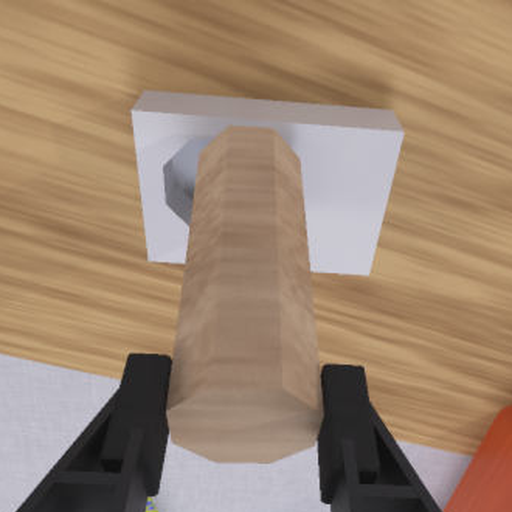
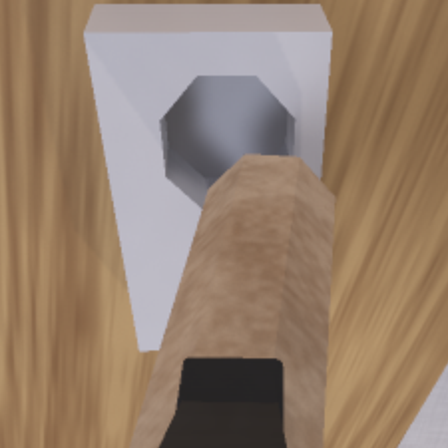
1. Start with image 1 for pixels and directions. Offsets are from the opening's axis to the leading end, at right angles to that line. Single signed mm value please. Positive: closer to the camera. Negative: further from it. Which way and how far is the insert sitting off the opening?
12.2

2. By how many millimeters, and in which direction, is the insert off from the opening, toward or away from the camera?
12.2 mm toward the camera

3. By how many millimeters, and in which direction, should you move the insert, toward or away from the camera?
12.2 mm away from the camera

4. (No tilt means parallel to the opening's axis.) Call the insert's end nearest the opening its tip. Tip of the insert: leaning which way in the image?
Left

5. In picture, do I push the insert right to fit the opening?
No

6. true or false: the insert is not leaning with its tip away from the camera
true

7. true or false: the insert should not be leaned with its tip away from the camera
false

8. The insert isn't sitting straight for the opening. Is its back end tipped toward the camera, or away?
Away
